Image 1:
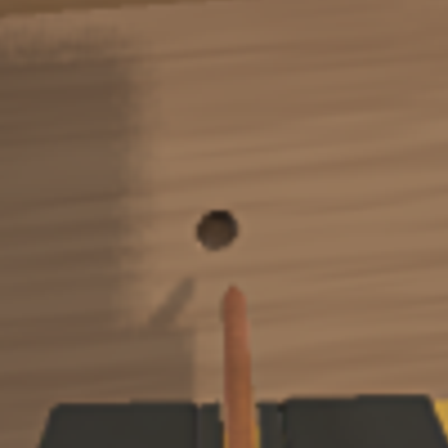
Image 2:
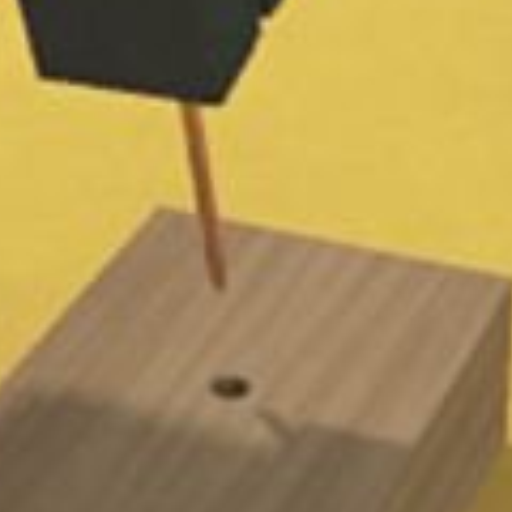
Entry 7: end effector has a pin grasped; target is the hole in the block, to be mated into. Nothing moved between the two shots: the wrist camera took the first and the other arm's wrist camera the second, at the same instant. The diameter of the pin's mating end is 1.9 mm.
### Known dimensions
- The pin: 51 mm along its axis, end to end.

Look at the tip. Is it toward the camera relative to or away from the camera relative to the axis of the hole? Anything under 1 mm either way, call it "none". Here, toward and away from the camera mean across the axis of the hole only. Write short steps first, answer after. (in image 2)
Image 2: tip at [221, 295], hole at [230, 386]
Image 1: tip at [233, 285], hole at [218, 231]
Let g be the gap along the axis, d the offset away from image 2's camera, and s the offset to the right in image 2
s ≈ -0.7 mm
In image 2 it looks 8.4 mm out along the axis: 0.82 g + 0.57 d = 8.4
In image 1 it looks -1.3 mm across the axis (right is positive): 0.99 d - 0.1 s = -1.3
Solving: g = 11.2 mm, d = -1.4 mm
Answer: Toward

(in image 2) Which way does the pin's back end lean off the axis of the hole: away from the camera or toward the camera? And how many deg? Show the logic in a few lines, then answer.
Tip at [221, 295]
20 mm back along its center line: [194, 132]
If it were straight, that would be at [217, 103]
The difference has a component of 22.8 px toward the camera
At about 5.35 px/mm, that's 22.8 / 5.35 = 4.3 mm
Its back end leans asin(4.3 / 20) = 12° that way, so its tip points away from the camera
Answer: 12° toward

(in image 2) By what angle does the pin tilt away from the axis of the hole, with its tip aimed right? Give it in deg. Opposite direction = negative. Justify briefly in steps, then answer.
Tip at [221, 295]
20 mm back along its center line: [194, 132]
If it were straight, that would be at [217, 103]
The difference has a component of 23.4 px left
At about 11.42 px/mm, that's 23.4 / 11.42 = 2.0 mm
Its back end leans asin(2.0 / 20) = 6° that way, so its tip points right
Answer: 6
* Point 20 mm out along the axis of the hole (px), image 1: [284, 333]
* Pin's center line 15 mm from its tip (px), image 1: [237, 377]
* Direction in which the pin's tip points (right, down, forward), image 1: [0.04, -0.18, 0.98]
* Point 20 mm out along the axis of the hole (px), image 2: [227, 205]
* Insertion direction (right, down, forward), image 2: [0.04, 0.86, 0.50]
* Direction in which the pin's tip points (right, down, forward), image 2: [0.15, 0.73, 0.67]
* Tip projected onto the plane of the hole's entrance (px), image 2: [223, 395]
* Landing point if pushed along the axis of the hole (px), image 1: [200, 232]

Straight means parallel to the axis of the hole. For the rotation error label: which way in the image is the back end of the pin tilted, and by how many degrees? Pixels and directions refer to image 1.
Left, 14°

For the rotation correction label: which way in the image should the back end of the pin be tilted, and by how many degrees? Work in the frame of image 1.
Right, 14°
